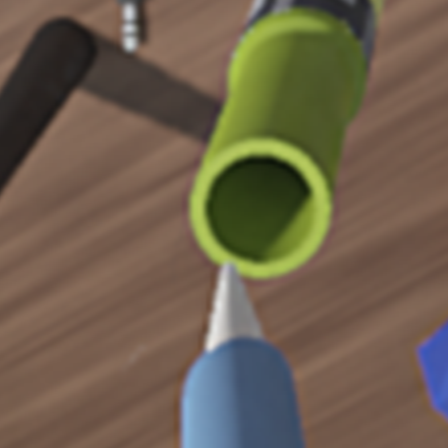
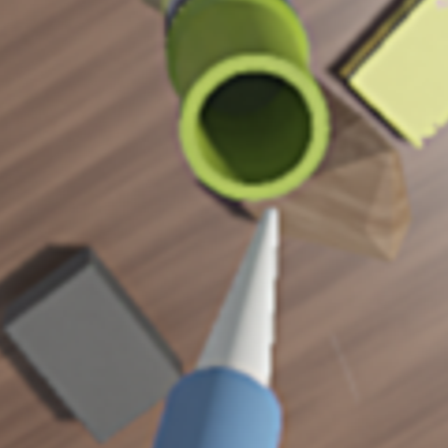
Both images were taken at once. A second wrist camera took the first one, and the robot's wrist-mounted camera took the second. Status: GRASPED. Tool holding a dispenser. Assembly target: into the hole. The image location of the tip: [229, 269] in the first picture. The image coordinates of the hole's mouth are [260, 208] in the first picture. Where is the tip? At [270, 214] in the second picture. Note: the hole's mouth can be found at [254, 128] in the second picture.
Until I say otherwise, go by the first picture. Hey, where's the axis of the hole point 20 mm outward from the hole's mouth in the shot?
[239, 279]
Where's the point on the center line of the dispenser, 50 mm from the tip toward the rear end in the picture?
[242, 423]
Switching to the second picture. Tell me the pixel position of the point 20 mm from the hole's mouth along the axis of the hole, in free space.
[264, 168]
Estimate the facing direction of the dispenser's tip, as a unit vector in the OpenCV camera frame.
[0.12, -0.52, 0.84]
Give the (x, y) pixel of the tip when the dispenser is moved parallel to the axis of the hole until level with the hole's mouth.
[257, 158]
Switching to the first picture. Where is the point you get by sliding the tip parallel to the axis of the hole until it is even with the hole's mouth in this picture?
[257, 179]
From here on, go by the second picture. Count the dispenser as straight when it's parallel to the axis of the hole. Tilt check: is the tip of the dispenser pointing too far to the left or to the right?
right
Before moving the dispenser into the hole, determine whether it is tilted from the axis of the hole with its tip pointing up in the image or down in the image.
up
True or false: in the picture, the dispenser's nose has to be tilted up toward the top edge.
False
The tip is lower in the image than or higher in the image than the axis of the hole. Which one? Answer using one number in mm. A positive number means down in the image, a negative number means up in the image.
4
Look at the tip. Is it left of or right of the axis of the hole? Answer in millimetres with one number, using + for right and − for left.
0
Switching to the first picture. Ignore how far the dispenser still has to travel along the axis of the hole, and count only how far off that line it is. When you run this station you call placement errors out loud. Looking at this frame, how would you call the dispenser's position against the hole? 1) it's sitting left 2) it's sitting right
1
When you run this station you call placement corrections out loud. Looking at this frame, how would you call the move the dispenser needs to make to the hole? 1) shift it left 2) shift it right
2
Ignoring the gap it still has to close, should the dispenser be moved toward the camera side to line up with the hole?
No
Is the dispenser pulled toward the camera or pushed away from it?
pulled
